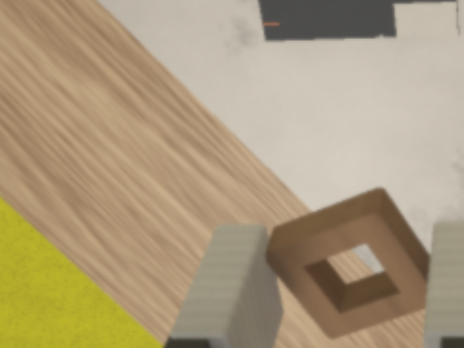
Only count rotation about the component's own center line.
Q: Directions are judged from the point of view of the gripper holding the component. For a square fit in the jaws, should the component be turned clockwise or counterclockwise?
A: clockwise
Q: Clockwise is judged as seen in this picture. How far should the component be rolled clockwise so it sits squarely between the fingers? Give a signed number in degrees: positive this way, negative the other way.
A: 24
